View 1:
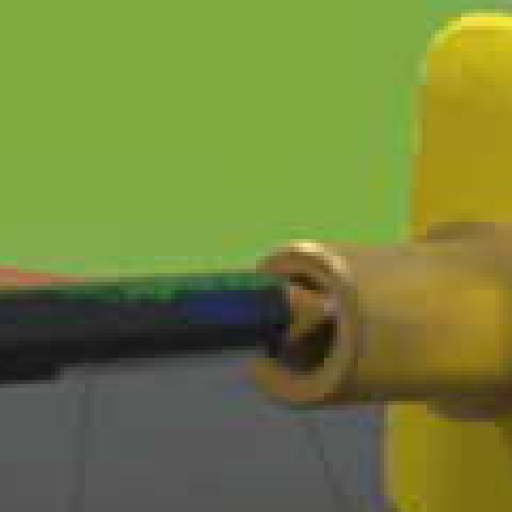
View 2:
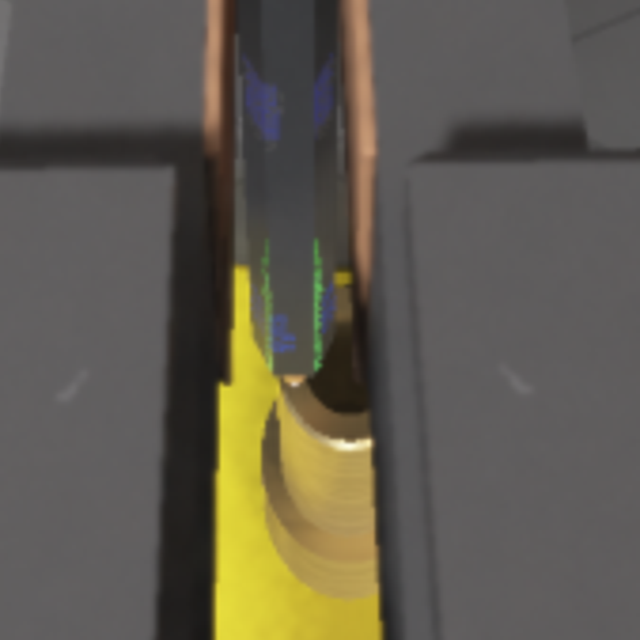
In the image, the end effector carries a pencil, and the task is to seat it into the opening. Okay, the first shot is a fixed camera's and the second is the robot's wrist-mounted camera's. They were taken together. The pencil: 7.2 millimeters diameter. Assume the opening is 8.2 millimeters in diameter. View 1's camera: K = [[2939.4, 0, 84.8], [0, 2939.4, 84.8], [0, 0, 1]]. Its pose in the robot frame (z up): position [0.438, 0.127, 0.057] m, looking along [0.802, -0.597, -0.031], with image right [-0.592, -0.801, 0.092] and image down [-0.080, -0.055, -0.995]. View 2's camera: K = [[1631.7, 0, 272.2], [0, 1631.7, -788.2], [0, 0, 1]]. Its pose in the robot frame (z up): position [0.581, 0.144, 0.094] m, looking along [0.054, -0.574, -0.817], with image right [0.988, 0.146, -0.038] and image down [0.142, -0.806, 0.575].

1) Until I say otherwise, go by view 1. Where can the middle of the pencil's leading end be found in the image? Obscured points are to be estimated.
x=334, y=307

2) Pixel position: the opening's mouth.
x=296, y=325

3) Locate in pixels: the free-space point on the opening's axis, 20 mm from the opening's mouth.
x=121, y=330

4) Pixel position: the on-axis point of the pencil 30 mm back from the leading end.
x=59, y=330

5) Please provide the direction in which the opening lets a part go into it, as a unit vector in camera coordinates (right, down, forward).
[0.69, 0.04, 0.72]

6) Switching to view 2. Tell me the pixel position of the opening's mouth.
x=348, y=362

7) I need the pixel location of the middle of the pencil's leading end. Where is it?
x=293, y=381

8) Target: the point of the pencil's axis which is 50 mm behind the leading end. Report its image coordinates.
x=288, y=70

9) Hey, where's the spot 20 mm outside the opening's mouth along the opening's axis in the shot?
x=350, y=264

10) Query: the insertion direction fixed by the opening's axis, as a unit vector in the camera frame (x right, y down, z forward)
[0.02, 0.82, 0.58]

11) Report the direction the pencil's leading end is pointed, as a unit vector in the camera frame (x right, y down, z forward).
[0.01, 0.84, 0.54]

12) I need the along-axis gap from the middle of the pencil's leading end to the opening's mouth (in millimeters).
1.5 mm

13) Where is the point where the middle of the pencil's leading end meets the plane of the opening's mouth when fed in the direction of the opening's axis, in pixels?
x=294, y=388

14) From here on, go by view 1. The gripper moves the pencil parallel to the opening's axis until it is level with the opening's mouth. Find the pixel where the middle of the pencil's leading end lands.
x=347, y=307

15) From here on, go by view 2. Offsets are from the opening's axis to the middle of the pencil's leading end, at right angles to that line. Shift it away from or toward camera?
Away

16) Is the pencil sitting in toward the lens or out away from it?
in

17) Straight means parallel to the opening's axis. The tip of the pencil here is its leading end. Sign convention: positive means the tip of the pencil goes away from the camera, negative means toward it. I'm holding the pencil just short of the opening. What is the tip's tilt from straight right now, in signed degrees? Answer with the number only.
-2.4

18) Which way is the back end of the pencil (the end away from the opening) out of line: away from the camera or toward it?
Away from the camera

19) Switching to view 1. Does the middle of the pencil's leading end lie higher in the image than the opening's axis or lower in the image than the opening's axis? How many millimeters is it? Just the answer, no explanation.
higher, 1.4 mm

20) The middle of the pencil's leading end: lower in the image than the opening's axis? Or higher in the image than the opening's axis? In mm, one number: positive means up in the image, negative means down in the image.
1.4
